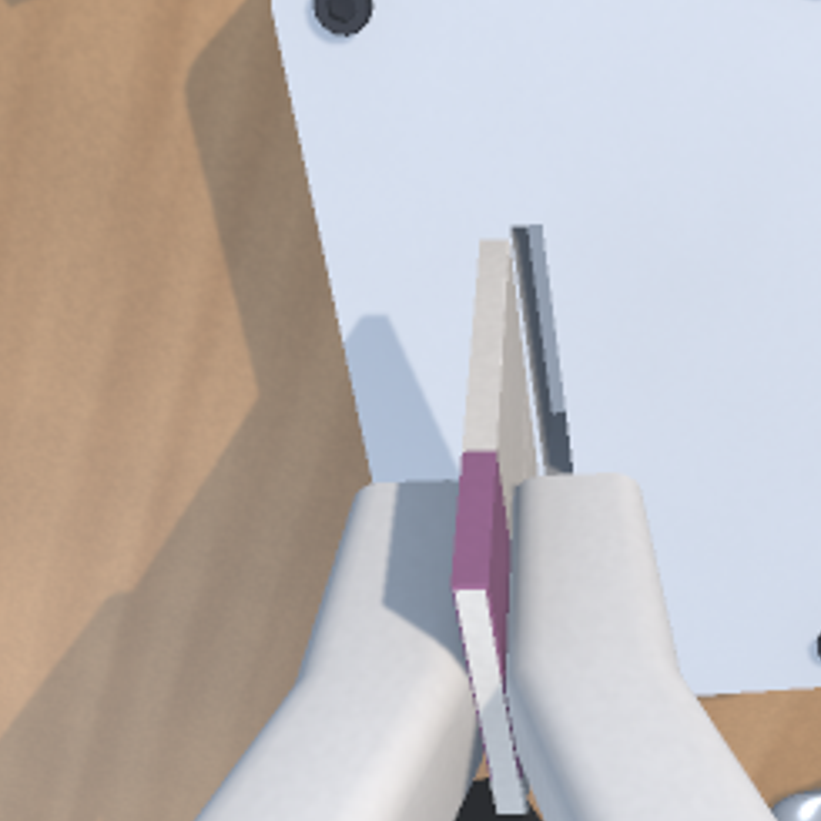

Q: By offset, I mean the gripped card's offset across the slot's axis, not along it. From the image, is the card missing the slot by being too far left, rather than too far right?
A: Yes
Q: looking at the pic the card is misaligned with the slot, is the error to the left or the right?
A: to the left
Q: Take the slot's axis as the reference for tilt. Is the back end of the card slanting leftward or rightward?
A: It slants rightward.
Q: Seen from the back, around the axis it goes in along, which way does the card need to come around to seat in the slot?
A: Counterclockwise
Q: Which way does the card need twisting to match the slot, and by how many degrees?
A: Counterclockwise, 3°
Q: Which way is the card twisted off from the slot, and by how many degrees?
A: Clockwise, 3°
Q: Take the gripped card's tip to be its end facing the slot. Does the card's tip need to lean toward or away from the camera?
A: It needs to lean away from the camera.
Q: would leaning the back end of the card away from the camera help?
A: no
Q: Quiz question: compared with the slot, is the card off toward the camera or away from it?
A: Toward it
